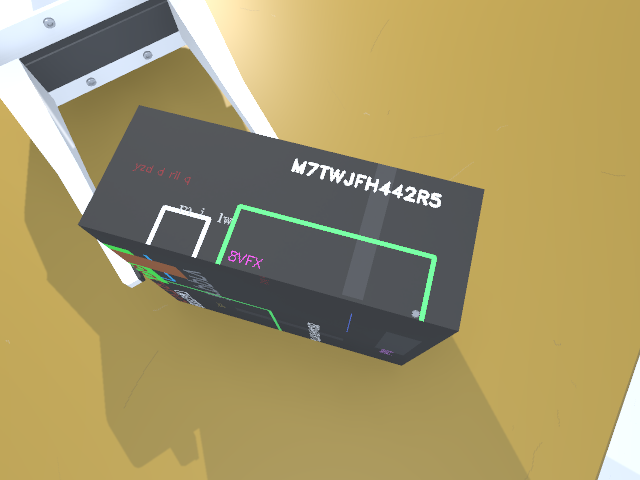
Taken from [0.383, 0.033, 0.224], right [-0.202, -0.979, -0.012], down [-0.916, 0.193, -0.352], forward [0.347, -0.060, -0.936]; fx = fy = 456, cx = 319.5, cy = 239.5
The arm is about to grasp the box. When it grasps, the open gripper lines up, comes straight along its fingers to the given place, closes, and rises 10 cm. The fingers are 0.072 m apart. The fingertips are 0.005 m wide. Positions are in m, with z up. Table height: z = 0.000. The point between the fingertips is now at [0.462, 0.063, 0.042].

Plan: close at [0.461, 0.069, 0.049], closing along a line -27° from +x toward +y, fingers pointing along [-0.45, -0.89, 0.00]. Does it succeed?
Yes.
